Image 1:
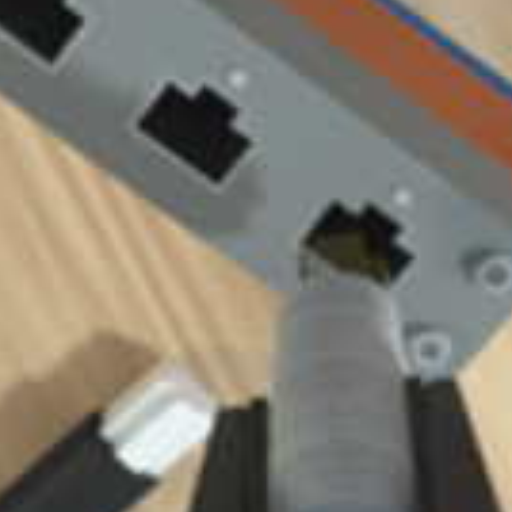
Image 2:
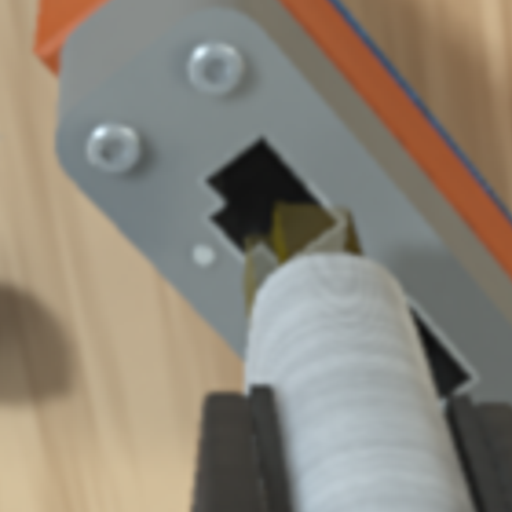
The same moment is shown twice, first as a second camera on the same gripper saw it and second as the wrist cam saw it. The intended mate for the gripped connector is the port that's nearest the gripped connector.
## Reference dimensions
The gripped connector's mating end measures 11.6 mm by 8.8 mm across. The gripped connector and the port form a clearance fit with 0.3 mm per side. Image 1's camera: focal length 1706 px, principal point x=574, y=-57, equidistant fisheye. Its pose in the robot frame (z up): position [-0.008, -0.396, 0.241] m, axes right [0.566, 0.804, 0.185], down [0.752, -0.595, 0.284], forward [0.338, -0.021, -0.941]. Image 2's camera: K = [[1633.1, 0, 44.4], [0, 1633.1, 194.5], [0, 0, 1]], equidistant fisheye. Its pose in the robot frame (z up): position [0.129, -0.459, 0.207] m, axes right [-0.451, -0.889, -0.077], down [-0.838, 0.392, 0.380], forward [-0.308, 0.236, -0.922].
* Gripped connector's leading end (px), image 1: x=338, y=282
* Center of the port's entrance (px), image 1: x=357, y=249
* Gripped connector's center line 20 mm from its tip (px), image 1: x=341, y=369
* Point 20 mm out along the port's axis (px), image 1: x=360, y=327
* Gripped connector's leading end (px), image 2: x=305, y=262
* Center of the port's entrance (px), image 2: x=272, y=201
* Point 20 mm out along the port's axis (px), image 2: x=294, y=303
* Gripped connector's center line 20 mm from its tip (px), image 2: x=331, y=375
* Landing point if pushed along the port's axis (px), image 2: x=293, y=212
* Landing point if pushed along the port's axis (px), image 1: x=337, y=244
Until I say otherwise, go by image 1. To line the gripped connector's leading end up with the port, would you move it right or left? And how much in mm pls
2.3 mm right
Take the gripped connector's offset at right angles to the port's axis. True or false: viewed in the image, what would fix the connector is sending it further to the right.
True
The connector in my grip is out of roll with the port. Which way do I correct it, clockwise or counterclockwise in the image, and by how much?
Counterclockwise, by 44°.
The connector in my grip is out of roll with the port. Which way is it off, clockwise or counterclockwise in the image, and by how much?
Clockwise, by 44°.
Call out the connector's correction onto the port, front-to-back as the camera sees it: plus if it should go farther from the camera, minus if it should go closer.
+0.7 mm
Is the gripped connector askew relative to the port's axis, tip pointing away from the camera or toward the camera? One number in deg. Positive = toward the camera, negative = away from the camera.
1
